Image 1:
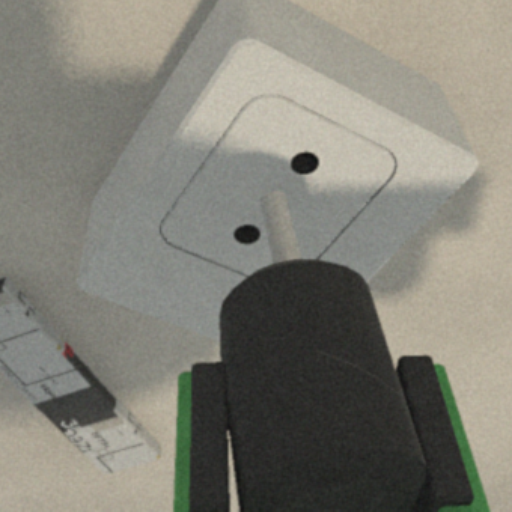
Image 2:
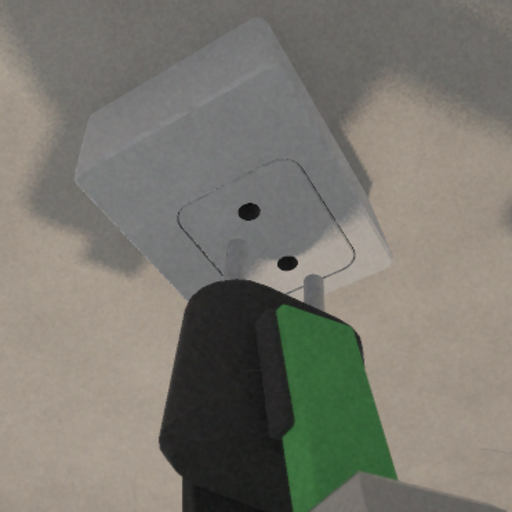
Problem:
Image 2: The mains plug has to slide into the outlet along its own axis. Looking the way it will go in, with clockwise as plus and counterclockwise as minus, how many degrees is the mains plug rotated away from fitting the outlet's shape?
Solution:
-32°
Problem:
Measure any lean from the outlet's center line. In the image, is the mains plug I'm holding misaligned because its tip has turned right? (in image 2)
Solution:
Yes
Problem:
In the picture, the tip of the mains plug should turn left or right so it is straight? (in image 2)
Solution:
left
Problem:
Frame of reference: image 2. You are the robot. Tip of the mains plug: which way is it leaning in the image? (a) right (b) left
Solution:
a
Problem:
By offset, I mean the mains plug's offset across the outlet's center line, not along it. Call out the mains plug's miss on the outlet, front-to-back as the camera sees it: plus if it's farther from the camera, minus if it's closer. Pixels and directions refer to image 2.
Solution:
-1.2 mm
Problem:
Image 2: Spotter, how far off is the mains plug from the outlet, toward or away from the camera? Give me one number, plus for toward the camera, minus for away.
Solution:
+1.2 mm
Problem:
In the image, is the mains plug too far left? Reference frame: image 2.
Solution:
No
